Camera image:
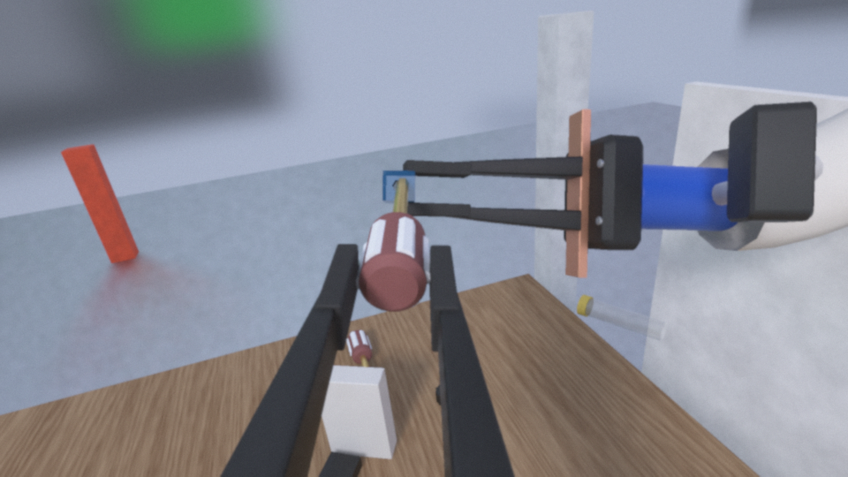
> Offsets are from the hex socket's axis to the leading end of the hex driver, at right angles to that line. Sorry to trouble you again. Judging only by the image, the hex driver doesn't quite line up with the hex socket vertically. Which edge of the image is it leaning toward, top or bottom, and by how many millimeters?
Top, 1.5 mm
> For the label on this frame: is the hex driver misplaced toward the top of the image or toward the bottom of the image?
Top
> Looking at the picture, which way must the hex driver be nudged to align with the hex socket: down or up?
Down
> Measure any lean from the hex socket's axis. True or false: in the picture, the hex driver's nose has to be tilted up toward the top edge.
False
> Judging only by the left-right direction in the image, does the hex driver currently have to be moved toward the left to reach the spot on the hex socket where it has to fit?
Yes
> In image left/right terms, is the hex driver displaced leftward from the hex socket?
No
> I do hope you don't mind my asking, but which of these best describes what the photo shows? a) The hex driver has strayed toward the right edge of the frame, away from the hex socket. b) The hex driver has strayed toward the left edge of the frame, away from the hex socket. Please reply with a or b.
a
